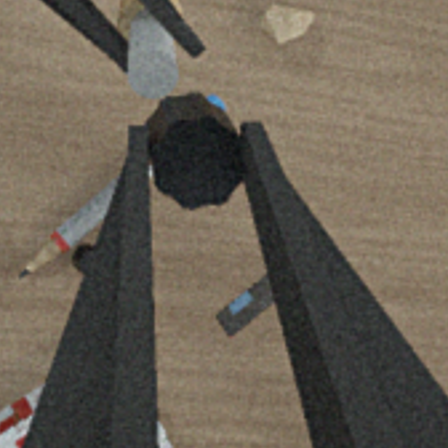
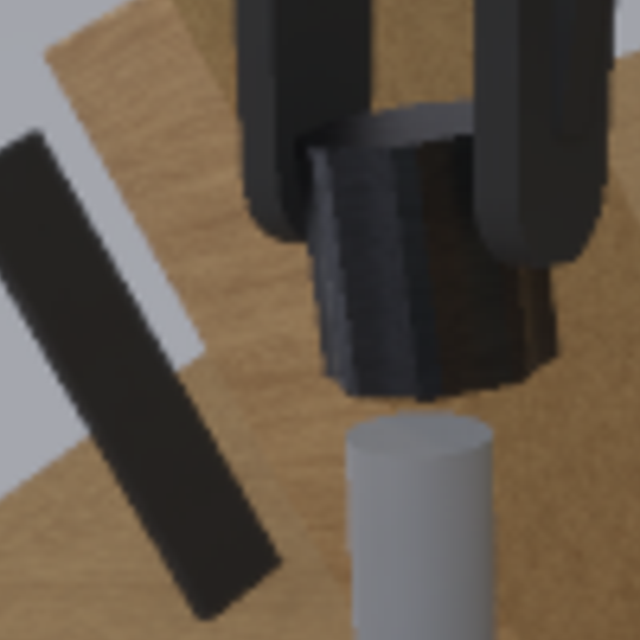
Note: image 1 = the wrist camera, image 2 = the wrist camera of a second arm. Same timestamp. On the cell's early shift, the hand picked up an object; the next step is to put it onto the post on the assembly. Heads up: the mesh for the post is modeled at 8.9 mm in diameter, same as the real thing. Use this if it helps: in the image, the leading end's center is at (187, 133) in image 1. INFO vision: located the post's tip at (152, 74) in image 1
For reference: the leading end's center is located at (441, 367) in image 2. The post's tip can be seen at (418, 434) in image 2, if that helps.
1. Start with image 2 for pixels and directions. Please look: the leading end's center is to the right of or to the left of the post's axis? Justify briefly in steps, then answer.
Leading end at (441, 367), post at (418, 434)
Gap along the axis ≈ 0.7 mm
Pushed straight on, it lands at (441, 378)
Its miss has a component of 24.5 px to the right
Scale that way ≈ 15.85 px/mm
Offset = 24.5 / 15.85 = 1.5 mm
So: Right

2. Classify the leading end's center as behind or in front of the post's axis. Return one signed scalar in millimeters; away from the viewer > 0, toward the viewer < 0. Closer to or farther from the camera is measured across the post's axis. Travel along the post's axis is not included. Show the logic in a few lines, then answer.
Image 2: leading end at (441, 367), post at (418, 434)
Image 1: leading end at (187, 133), post at (152, 74)
Let g be the gap along the axis, d the offset away from image 2's camera, and s the offset to the right in image 2
s ≈ 1.5 mm
In image 2 it looks 4.4 mm out along the axis: 0.95 g + 0.31 d = 4.4
In image 1 it looks 10.6 mm out along the axis: 0.26 g + 0.8 d + 0.54 s = 10.6
Solving: g = 0.7 mm, d = 12.0 mm
So: 12.0
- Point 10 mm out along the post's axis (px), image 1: (153, 90)
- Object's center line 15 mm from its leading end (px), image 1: (197, 160)
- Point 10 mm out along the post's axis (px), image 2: (413, 274)
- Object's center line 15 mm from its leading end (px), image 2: (416, 145)
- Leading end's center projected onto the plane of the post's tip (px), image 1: (186, 132)

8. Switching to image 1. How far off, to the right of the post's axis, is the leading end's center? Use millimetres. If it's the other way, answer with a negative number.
4.8
